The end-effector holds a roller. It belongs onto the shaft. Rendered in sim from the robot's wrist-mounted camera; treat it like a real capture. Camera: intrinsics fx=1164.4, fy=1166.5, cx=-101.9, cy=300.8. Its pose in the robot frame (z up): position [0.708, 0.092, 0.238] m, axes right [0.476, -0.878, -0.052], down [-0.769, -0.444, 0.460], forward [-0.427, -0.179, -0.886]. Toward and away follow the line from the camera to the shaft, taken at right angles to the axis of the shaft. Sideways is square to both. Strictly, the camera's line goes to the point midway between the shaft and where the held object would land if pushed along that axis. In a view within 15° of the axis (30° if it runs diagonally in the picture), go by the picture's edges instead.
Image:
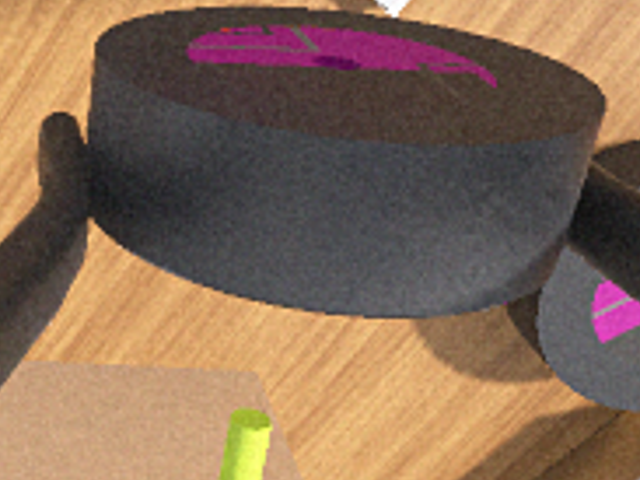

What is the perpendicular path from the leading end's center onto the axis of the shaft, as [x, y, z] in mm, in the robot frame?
[-2.6, 5.2, 12.7]

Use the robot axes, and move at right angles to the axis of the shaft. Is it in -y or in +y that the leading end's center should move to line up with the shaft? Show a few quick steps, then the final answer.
Move right ≈ -1.6 mm, along [0.43, -0.85, 0.31]
Move away from the camera ≈ -13.9 mm, along [0.14, -0.28, -0.95]
y: -1.6 × -0.85 + -13.9 × -0.28 = 5.3 mm
Answer: +y

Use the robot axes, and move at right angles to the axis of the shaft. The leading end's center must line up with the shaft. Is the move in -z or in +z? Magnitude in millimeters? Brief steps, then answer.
Move right ≈ -1.6 mm, along [0.43, -0.85, 0.31]
Move away from the camera ≈ -13.9 mm, along [0.14, -0.28, -0.95]
z: -1.6 × 0.31 + -13.9 × -0.95 = 12.7 mm
Answer: 12.7 mm +z

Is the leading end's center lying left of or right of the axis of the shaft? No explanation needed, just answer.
Right

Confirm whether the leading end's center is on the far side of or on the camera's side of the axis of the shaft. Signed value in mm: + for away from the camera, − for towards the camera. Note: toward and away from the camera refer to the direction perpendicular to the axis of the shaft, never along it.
13.9

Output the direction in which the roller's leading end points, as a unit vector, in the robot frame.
[-0.89, -0.45, 0.00]

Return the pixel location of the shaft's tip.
(251, 419)

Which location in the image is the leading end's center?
(305, 215)

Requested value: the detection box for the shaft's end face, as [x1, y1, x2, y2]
[230, 408, 271, 430]

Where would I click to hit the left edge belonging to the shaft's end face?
(230, 414)

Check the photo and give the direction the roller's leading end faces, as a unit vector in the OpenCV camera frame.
[-0.03, 0.89, 0.46]

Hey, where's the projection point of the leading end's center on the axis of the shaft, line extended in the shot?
(283, 256)

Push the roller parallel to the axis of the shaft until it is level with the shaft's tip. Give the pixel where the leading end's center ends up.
(274, 368)

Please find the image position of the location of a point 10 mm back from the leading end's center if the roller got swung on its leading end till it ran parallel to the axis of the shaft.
(321, 137)

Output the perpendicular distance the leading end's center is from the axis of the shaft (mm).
14.0
